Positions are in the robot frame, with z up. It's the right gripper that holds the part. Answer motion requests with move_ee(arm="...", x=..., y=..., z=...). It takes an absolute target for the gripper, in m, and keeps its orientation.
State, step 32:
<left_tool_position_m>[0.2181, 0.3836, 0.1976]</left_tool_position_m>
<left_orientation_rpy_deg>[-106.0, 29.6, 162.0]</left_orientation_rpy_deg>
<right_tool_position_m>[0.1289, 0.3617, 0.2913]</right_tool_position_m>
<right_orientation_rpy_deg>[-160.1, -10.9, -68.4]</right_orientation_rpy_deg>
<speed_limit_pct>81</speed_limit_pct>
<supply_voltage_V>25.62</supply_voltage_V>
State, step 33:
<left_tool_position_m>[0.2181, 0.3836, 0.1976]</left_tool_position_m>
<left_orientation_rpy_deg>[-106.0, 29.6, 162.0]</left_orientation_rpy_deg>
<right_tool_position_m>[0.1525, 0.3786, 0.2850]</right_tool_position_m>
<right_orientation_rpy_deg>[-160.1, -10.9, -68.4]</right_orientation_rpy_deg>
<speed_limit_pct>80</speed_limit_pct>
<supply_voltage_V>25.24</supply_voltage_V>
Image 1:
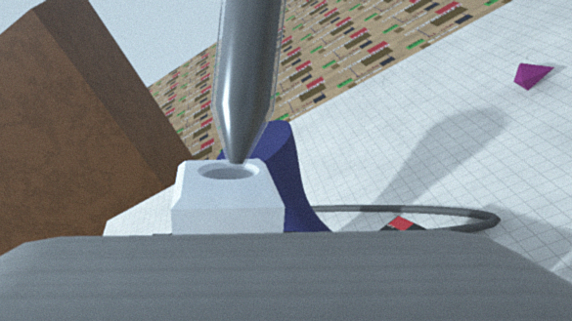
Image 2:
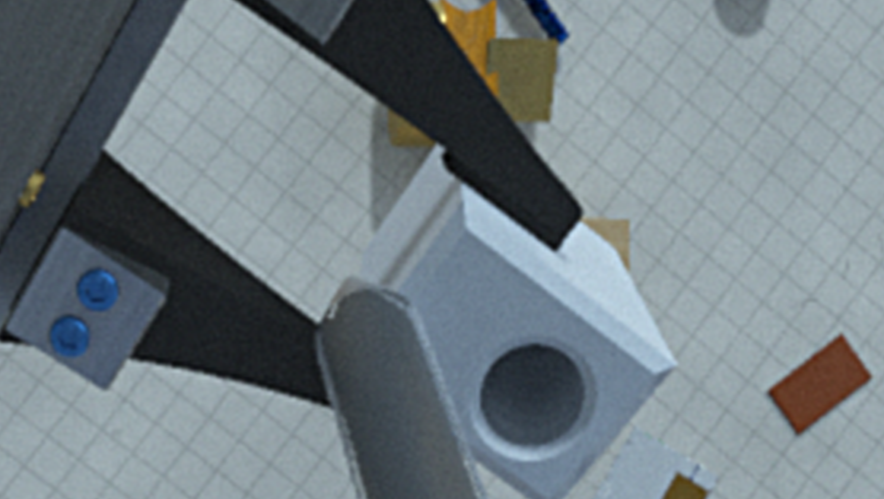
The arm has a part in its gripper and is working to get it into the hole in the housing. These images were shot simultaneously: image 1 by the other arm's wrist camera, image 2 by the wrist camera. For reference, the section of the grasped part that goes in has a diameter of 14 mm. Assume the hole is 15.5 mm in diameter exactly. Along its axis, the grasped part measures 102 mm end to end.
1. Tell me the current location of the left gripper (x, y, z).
[0.2181, 0.3836, 0.1976]
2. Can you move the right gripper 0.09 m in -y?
move_ee(arm="right", x=0.1525, y=0.2886, z=0.2850)
